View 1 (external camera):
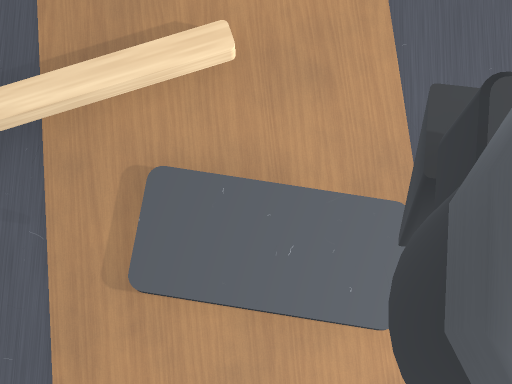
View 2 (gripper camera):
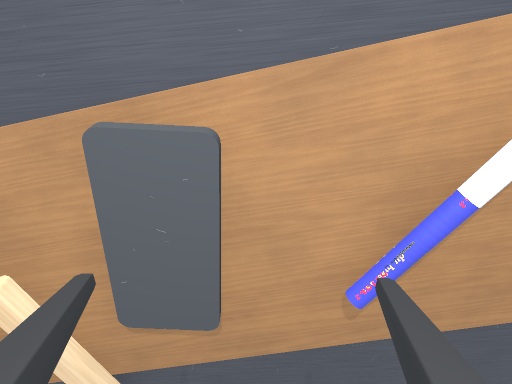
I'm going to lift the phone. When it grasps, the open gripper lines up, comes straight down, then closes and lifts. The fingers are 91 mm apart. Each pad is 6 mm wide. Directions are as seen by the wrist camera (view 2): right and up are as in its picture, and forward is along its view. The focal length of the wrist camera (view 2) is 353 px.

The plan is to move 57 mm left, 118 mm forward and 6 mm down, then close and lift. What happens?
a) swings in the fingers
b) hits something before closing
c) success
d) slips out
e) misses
c

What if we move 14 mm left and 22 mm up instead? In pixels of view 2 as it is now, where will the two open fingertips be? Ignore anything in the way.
(52, 212) and (334, 216)

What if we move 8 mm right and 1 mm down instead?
(118, 282) and (400, 286)

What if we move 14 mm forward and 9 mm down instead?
(112, 294) and (363, 298)
